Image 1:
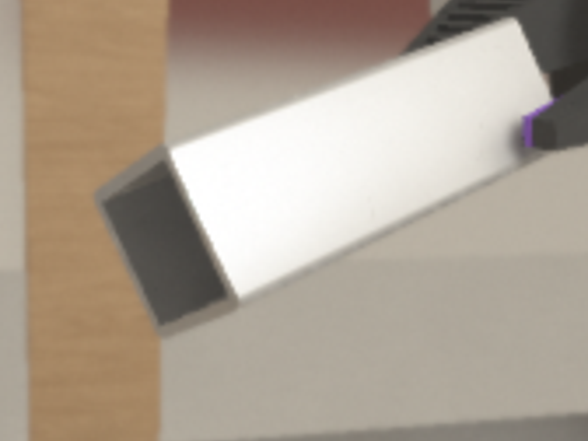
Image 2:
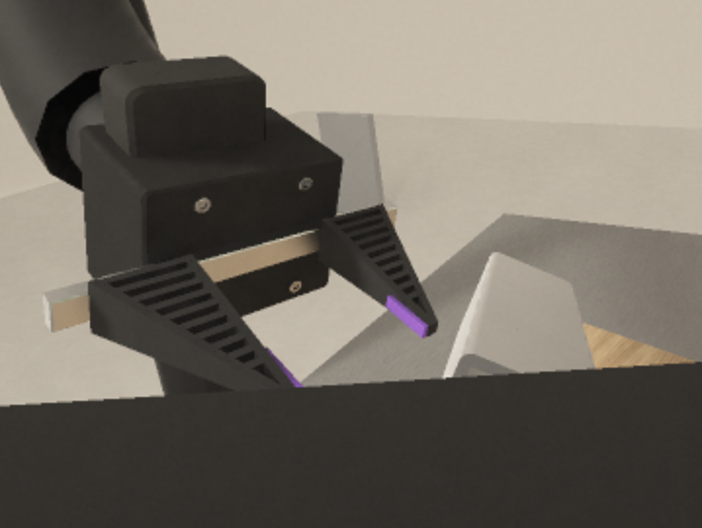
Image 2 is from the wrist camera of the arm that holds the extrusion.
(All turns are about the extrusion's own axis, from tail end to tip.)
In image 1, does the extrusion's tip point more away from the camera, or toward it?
Toward
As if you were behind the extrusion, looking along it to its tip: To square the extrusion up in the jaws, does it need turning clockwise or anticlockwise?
Anticlockwise
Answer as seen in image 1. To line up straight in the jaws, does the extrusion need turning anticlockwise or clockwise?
Clockwise
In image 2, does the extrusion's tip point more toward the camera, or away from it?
Away
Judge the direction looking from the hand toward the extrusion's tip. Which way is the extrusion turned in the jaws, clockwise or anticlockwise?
Clockwise
